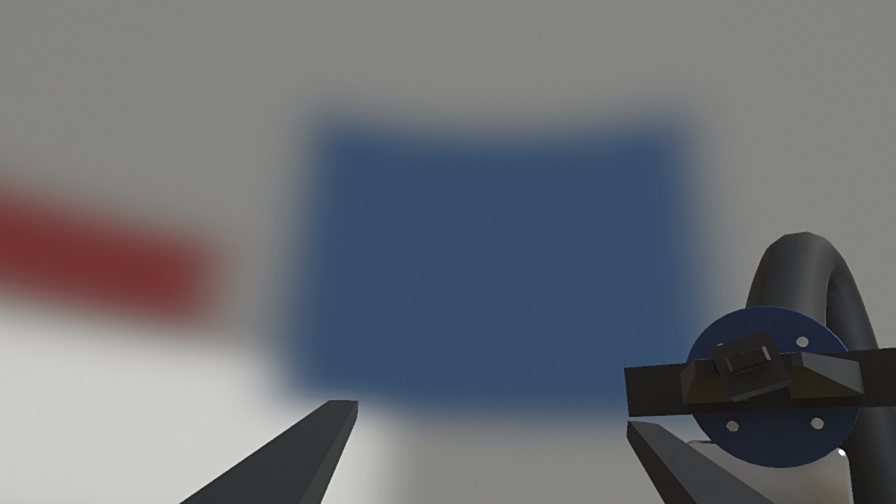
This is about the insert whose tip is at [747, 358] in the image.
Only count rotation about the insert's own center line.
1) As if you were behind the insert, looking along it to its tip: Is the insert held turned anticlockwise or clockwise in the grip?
clockwise
